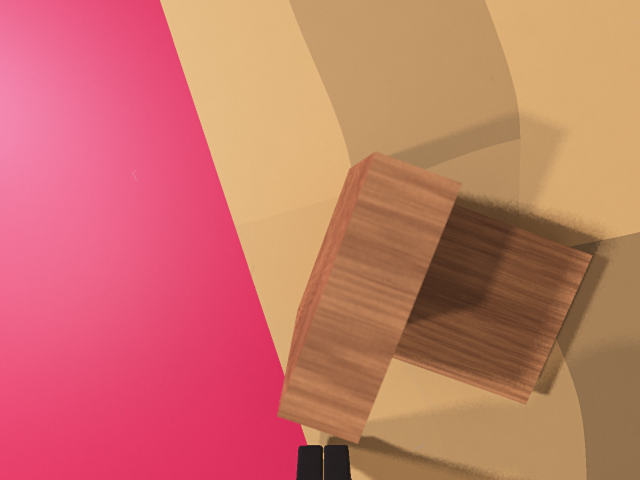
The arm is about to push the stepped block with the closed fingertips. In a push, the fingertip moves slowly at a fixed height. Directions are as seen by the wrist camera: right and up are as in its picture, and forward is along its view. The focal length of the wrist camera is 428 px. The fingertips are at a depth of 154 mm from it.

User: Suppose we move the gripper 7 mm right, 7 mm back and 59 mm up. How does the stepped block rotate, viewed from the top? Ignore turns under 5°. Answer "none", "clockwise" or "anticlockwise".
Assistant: clockwise
